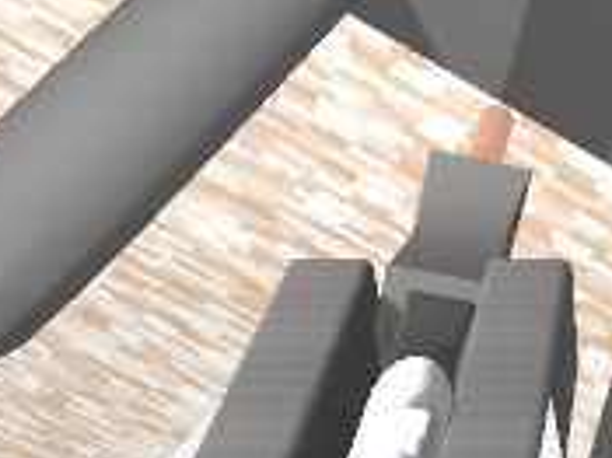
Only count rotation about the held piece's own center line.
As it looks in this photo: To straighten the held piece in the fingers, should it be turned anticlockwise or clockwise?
anticlockwise
